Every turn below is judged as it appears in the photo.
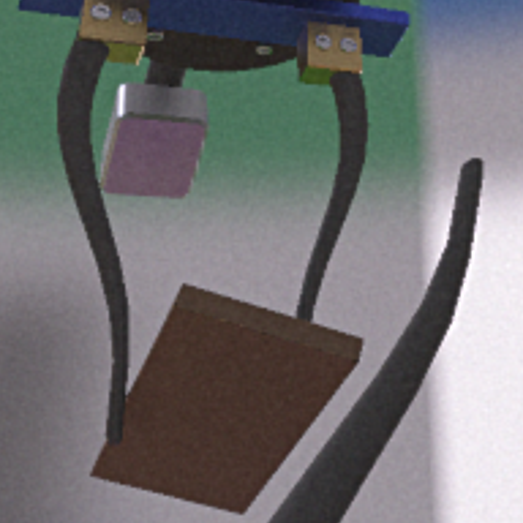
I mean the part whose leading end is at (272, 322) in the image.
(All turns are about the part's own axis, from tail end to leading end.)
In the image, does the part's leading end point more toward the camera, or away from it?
toward
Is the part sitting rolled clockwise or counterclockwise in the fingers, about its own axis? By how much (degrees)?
clockwise, 17.6 degrees
